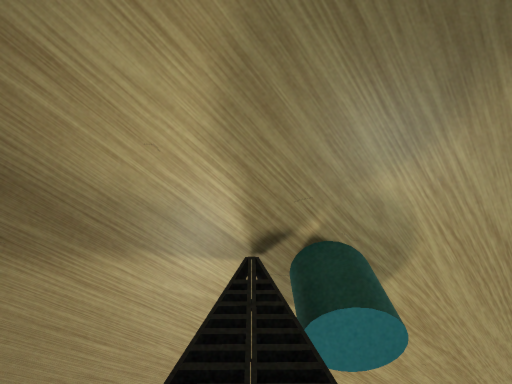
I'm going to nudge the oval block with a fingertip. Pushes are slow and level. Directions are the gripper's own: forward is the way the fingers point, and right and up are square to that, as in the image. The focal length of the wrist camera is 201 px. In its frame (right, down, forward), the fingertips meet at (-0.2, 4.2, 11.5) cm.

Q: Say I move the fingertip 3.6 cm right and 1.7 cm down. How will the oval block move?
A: It slides along with almost no turn.
